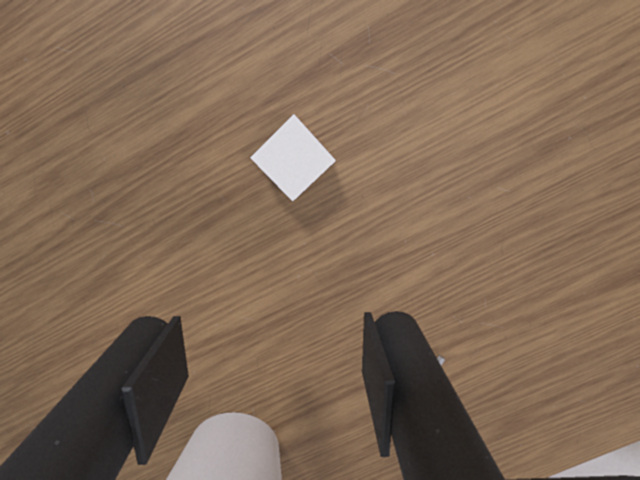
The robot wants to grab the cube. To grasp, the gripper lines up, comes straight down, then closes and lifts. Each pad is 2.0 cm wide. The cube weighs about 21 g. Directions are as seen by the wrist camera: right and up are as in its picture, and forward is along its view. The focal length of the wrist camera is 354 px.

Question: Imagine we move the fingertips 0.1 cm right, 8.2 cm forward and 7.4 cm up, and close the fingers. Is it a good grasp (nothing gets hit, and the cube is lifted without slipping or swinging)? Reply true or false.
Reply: true

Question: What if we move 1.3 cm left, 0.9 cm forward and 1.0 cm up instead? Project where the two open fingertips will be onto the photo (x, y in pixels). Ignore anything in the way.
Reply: (153, 304) and (316, 301)

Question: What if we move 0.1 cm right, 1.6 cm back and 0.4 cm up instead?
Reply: (162, 348) and (374, 343)

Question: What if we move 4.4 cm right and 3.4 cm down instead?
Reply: (346, 468) and (520, 463)

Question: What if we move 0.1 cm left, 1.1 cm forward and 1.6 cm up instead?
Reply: (195, 282) and (354, 279)

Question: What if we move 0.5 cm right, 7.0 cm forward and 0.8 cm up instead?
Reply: (252, 284) and (355, 282)

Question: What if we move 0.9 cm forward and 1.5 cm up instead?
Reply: (197, 286) and (358, 283)

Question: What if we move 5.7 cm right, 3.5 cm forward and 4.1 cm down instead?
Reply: (372, 428) and (501, 424)

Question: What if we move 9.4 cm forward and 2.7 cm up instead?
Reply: (251, 243) and (341, 242)
